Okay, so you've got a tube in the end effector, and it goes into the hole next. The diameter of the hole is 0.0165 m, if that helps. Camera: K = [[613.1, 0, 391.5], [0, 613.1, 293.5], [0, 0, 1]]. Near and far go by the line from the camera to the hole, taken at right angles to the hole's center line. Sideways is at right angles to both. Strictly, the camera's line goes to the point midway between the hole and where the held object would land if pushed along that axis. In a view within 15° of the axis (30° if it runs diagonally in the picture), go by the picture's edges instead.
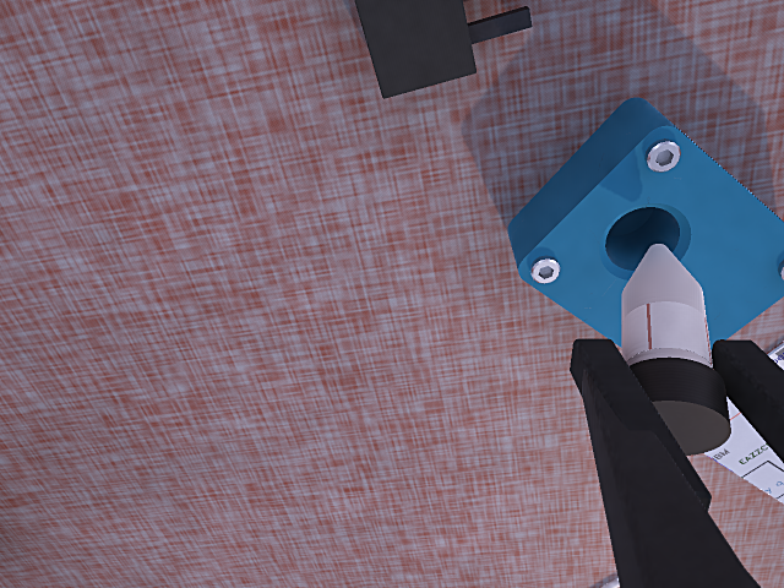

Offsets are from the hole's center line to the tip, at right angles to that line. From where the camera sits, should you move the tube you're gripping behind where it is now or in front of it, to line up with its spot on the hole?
Behind

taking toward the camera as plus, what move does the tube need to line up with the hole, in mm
-2.1 mm

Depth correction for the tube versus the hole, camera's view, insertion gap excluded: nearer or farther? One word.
farther

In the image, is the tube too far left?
No

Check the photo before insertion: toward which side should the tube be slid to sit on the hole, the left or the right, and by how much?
The left, 1.5 mm

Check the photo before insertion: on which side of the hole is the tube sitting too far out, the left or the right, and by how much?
The right, 1.5 mm

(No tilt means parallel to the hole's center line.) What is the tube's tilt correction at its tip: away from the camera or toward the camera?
The tip needs 5° away from the camera.

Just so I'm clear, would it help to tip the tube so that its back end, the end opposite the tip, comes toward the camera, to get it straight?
Yes

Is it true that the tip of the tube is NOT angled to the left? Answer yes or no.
yes

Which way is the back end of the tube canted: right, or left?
It's canted left.
